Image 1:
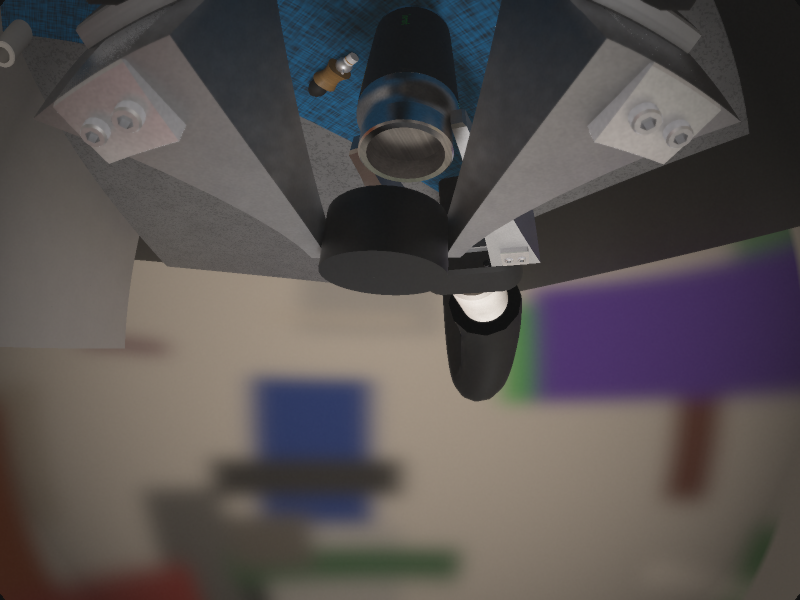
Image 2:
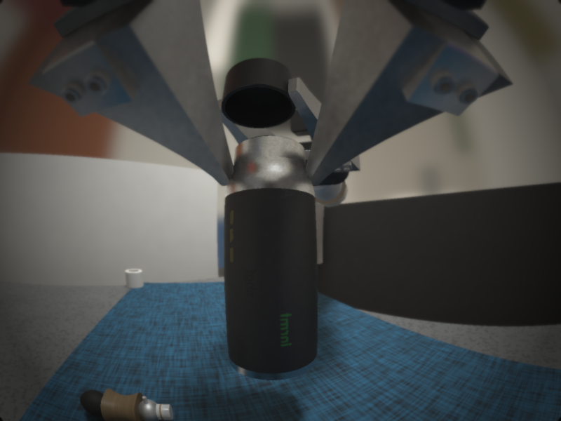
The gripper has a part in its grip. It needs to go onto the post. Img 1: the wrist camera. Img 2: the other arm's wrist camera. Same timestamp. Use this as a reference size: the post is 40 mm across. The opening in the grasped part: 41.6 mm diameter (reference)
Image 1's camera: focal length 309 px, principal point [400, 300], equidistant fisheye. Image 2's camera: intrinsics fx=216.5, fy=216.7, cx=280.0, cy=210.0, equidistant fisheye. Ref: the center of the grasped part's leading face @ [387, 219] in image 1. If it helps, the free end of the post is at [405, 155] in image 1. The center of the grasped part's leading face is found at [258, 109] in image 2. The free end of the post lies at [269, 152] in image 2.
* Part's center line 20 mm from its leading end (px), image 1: [383, 268]
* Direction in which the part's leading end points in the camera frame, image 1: [0.05, -0.96, 0.26]
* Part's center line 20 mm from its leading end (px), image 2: [259, 86]
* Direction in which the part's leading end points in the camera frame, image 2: [0.02, 0.98, -0.18]
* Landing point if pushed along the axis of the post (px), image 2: [257, 150]
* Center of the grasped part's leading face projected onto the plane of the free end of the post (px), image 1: [392, 162]

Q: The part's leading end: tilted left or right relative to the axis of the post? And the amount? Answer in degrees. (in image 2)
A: 0°

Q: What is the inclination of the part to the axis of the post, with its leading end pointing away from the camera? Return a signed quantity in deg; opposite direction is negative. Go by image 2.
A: 0

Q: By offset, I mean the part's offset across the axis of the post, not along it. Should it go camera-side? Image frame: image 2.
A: No.

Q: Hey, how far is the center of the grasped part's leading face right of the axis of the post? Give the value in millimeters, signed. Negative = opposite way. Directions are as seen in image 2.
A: -7
